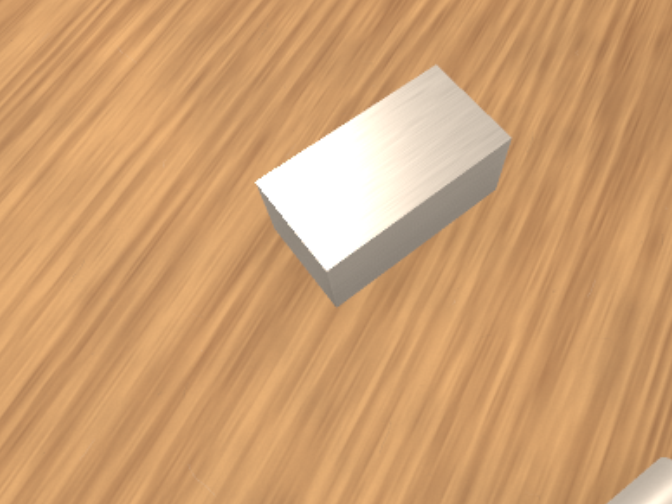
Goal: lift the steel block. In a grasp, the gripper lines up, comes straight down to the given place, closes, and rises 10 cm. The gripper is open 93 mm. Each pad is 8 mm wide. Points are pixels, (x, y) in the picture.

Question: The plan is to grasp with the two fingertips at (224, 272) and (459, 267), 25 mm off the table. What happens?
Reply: It slips out as the fingers close.
